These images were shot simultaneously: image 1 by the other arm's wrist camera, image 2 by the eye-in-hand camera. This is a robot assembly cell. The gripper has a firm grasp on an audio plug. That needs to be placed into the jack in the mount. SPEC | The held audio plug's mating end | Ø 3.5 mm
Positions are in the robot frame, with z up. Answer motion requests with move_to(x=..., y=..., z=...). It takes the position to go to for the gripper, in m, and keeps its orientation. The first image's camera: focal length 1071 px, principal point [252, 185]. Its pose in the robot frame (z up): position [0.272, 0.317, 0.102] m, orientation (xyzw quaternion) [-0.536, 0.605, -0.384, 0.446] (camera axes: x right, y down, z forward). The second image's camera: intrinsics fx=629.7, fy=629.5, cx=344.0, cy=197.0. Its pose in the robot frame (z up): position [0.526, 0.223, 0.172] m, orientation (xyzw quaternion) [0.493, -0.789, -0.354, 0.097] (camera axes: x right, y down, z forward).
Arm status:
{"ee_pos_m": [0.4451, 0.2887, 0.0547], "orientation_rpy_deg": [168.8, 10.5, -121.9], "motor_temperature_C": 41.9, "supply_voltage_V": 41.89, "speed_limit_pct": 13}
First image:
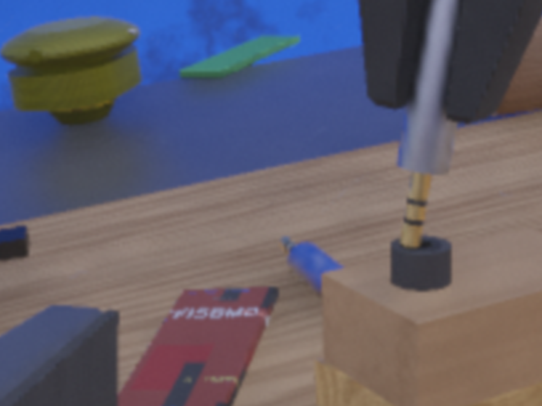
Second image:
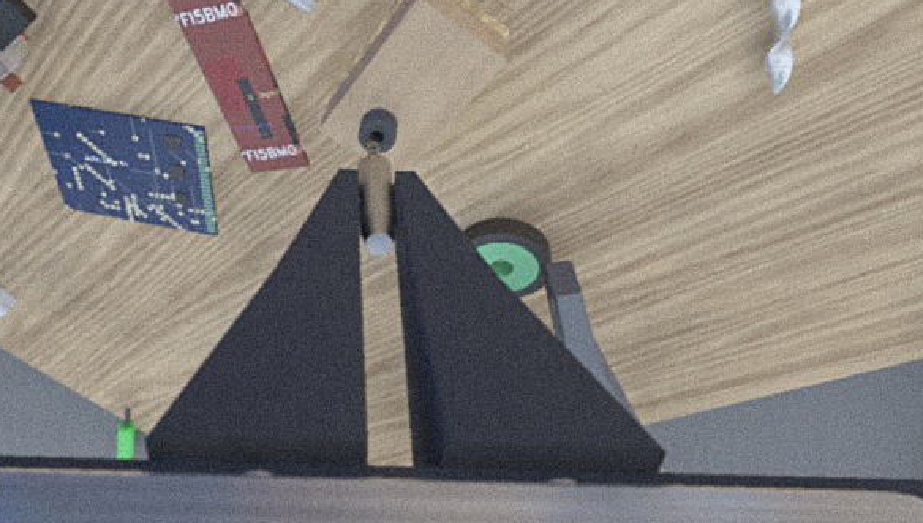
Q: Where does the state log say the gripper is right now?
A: [0.4451, 0.2887, 0.0547]
